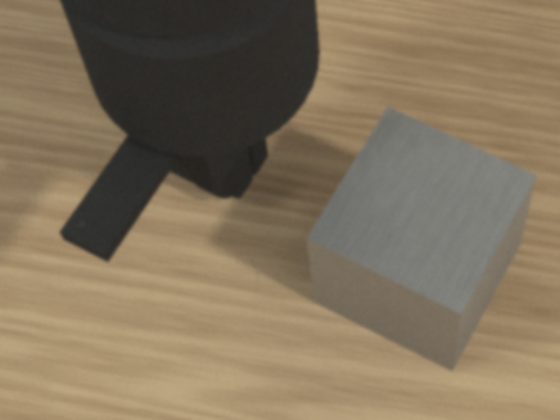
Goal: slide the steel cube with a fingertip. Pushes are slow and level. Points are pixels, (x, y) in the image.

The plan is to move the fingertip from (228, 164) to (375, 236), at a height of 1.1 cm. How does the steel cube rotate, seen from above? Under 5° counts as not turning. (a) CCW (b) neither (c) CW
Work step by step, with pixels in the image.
In the image, it goes mostly right.
The center of mass is at (420, 241). Projected to the push's height, it's at (419, 259).
The push's line passes through the center of mass.
Pushing right, through the center of mass, slides it with almost no turn.
Answer: b
